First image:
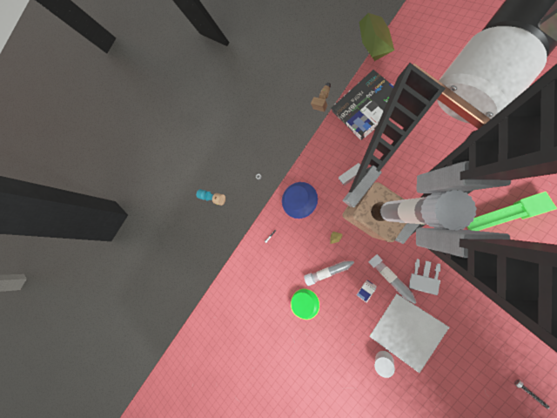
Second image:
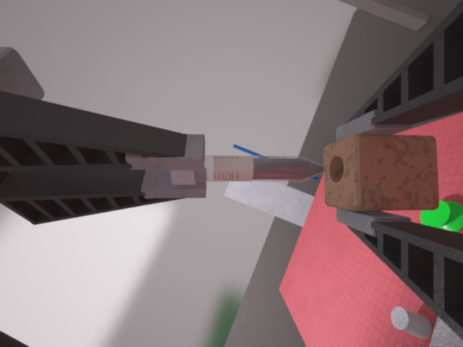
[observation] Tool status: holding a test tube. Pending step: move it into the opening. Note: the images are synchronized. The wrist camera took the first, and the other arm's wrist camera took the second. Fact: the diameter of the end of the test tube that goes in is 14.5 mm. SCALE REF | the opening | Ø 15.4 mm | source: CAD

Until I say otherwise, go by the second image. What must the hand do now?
It's lined up and straight, so slide it straight in.
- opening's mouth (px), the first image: (380, 211)
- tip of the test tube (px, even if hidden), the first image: (384, 211)
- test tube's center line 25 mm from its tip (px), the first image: (397, 211)
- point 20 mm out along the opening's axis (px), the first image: (390, 211)
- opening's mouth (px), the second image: (336, 169)
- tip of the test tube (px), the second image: (323, 169)
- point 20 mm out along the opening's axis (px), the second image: (302, 169)
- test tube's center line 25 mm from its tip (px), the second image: (281, 168)
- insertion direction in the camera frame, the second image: [1.00, 0.00, 0.07]
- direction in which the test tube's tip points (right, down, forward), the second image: [1.00, 0.00, 0.07]
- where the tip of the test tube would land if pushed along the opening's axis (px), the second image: (336, 169)
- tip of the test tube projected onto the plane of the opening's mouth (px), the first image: (380, 211)

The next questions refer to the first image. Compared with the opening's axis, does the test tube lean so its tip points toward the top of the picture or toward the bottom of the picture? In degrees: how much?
0°
